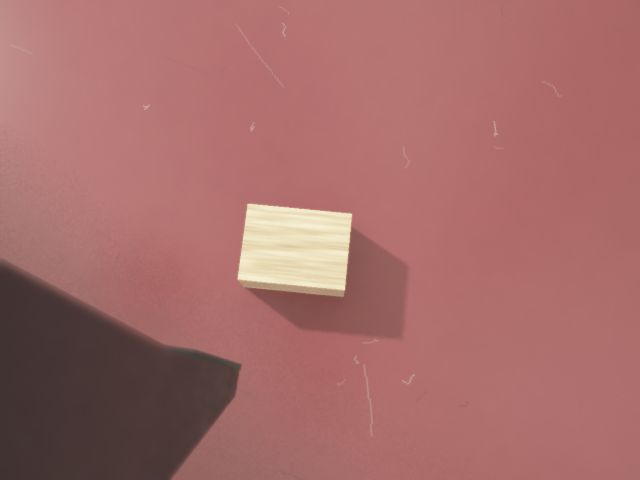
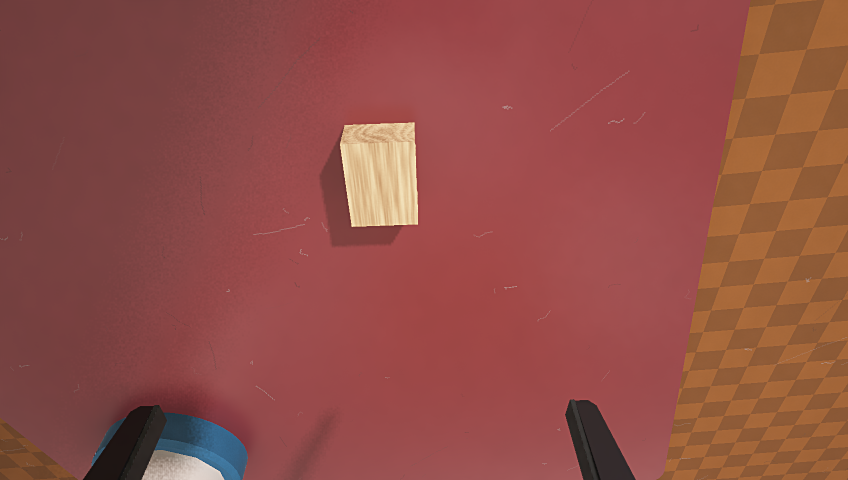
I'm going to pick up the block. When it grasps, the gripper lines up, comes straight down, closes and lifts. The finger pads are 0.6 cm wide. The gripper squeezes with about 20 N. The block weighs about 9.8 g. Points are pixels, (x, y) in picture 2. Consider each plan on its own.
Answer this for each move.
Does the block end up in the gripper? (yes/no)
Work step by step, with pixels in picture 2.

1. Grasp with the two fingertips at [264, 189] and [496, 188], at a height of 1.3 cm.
Way in: clear.
The fingers overlap it by 0.3 cm from their tips.
Width at the pads: 2.6 cm
Once gripped, the pads press on it head-on.
Weight: about 9.8 g
Center of mass: [382, 175], 0.3 cm horizontally from the middle of where it's gripped
The pads can hold that.
Answer: yes

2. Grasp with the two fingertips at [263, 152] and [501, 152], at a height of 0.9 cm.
Way in: clear.
The fingers overlap it by 0.7 cm from their tips.
Width at the pads: 2.6 cm
Once gripped, the pads press on it head-on.
Weight: about 9.8 g
Center of mass: [382, 175], 1.1 cm horizontally from the middle of where it's gripped
The pads can hold that.
Answer: yes

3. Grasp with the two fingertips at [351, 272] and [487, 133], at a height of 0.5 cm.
Way in: clear.
The fingers overlap it by 1.2 cm from their tips.
They only catch its edge, so the first finger pushes it aside.
Answer: no

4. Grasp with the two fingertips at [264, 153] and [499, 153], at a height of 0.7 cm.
Way in: clear.
The fingers overlap it by 1.0 cm from their tips.
Width at the pads: 2.6 cm
Once gripped, the pads press on it head-on.
Weight: about 9.8 g
Center of mass: [382, 175], 0.9 cm horizontally from the middle of where it's gripped
The pads can hold that.
Answer: yes

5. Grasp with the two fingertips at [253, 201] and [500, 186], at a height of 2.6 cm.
Way in: clear.
Between the pads: nothing. They close 0.9 cm short of it.
Answer: no
